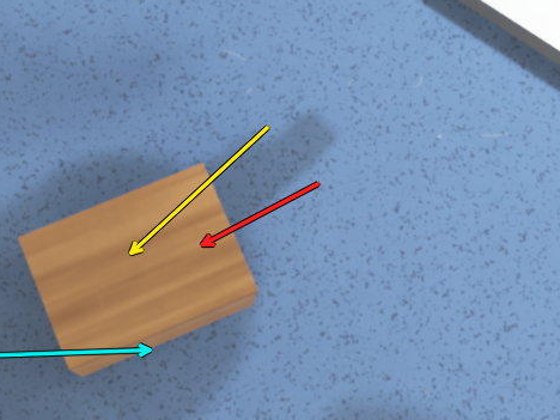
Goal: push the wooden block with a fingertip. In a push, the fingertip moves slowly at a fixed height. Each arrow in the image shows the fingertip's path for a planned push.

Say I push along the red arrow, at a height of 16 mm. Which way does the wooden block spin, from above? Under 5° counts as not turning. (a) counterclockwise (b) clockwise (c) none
c
